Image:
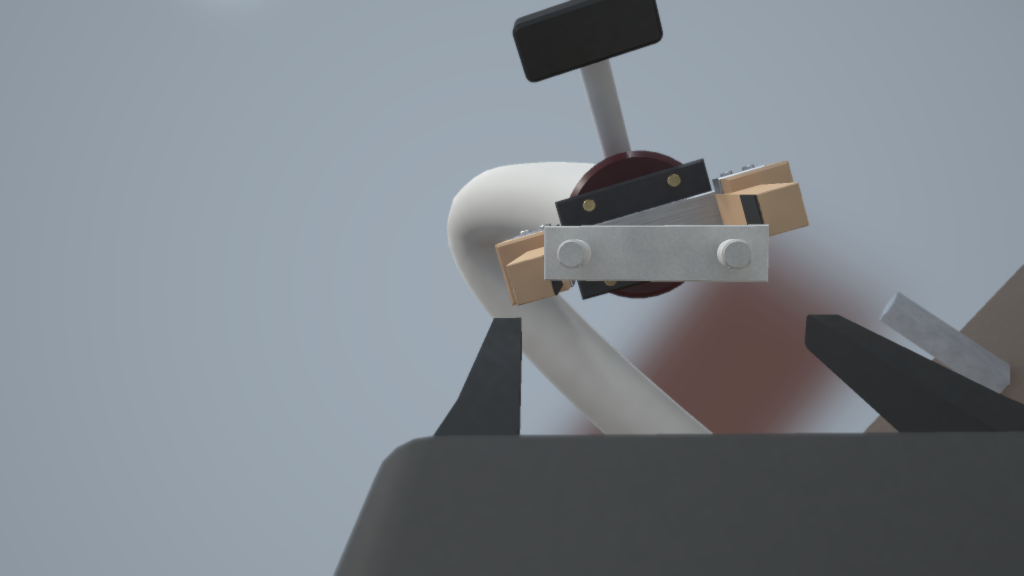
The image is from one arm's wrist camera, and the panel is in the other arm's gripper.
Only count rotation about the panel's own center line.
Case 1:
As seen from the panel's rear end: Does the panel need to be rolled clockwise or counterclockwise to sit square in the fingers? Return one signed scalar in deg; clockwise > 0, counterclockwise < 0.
16
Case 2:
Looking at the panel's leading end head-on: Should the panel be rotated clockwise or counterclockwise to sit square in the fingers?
Counterclockwise
